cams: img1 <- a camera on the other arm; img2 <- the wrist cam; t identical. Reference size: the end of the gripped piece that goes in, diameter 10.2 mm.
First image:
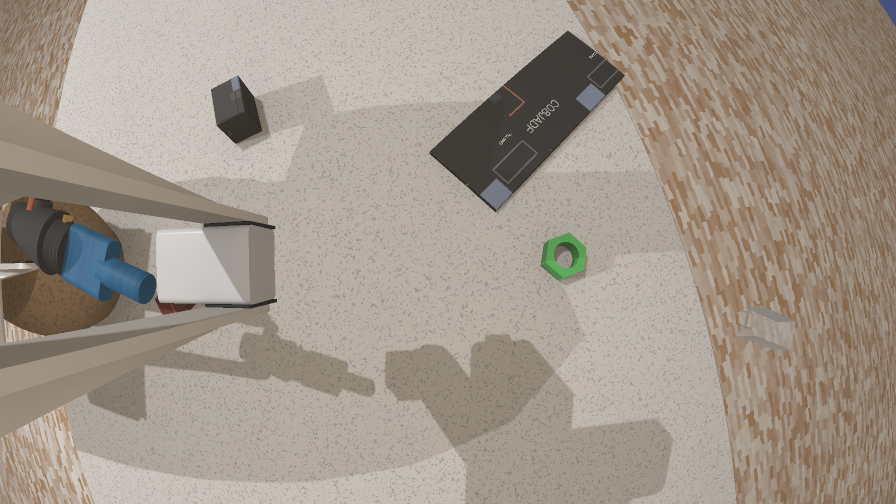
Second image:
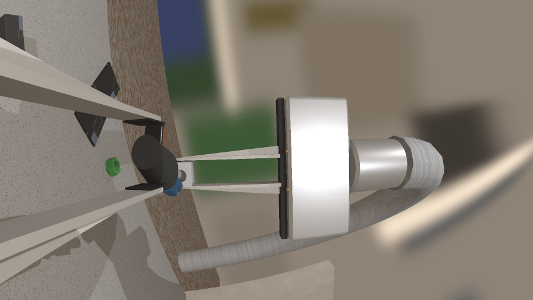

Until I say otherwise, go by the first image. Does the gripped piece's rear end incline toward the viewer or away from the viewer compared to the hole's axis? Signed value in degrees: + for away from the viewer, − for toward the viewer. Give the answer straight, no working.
0
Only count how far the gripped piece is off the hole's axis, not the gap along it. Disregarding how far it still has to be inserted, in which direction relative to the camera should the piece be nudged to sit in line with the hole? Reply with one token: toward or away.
toward
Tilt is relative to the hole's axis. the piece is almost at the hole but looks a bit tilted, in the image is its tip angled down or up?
its tip is angled down.
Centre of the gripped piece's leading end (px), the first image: (147, 289)
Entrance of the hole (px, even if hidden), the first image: (172, 268)
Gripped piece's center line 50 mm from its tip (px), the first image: (59, 244)
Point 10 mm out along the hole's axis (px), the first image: (148, 268)
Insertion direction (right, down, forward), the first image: [0.99, -0.02, 0.10]
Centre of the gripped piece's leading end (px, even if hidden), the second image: (176, 186)
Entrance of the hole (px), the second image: (180, 176)
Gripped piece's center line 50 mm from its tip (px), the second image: (162, 170)
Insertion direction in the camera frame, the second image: [-0.23, 0.01, 0.97]
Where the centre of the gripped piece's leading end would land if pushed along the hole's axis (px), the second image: (178, 184)
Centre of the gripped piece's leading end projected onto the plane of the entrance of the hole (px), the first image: (176, 289)
